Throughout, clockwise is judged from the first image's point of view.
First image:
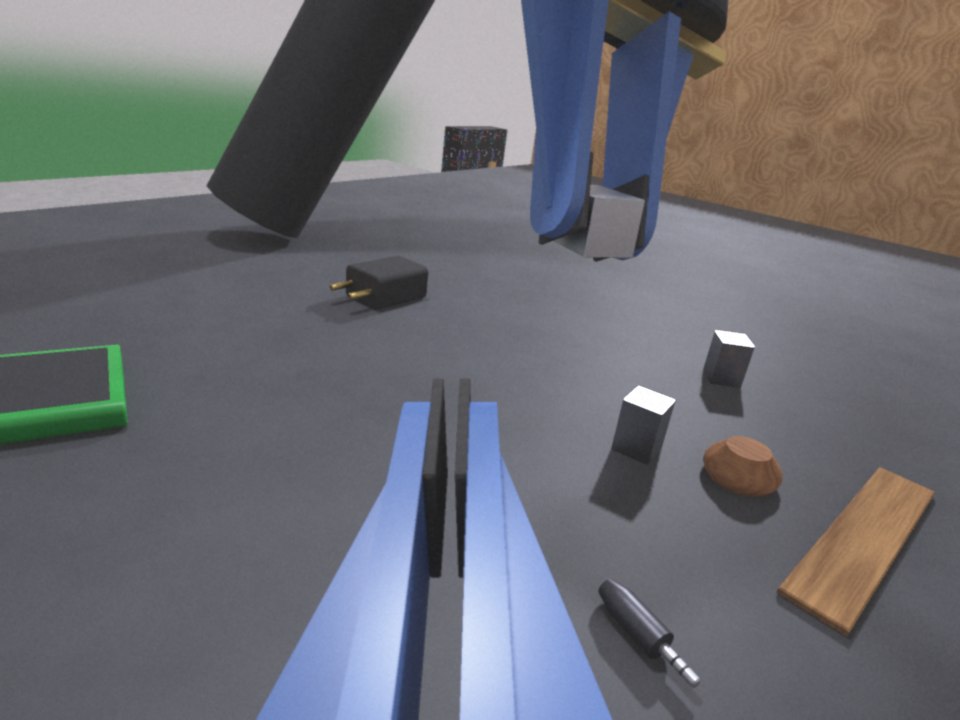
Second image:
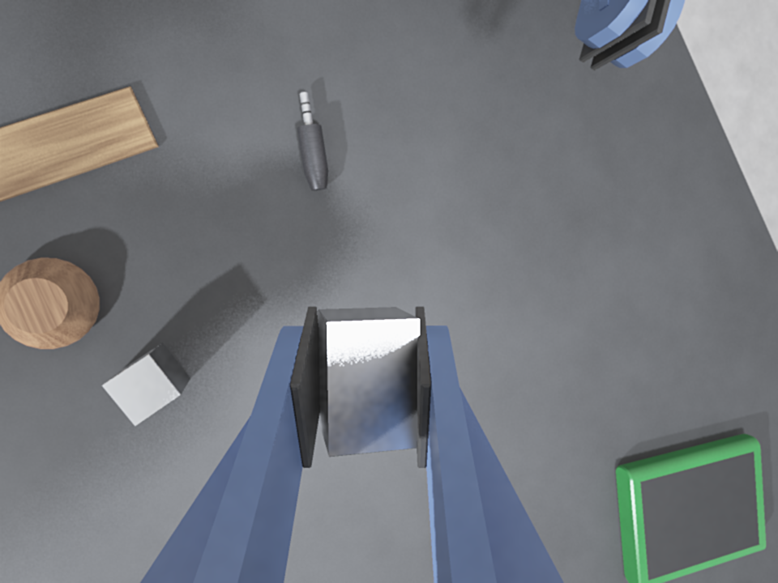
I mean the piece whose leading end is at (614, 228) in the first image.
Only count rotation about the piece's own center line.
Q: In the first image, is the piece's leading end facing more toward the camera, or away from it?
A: Toward

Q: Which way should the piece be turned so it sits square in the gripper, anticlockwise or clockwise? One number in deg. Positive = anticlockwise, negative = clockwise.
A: -13.8

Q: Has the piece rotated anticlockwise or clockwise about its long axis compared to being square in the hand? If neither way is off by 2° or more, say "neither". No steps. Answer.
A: Anticlockwise
